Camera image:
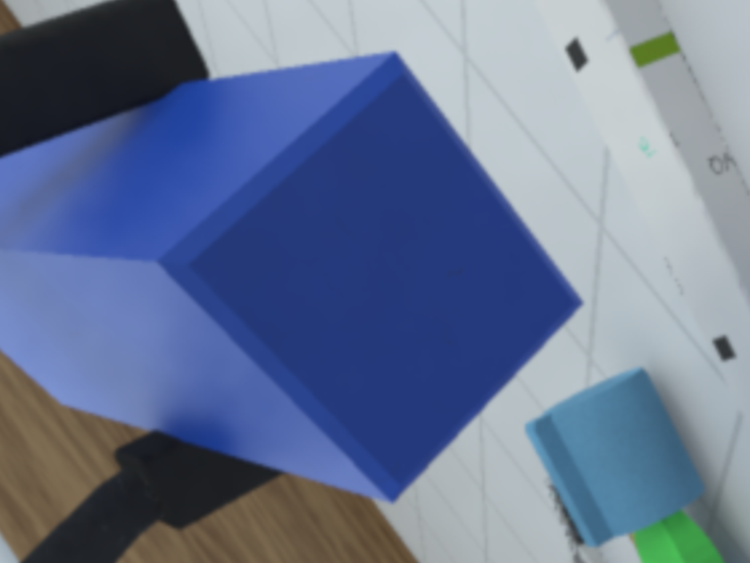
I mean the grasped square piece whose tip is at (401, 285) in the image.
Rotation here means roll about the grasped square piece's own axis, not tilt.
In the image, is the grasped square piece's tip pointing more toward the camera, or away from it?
toward

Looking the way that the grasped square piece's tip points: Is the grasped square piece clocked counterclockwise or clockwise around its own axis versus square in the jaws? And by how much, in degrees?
clockwise, 16 degrees
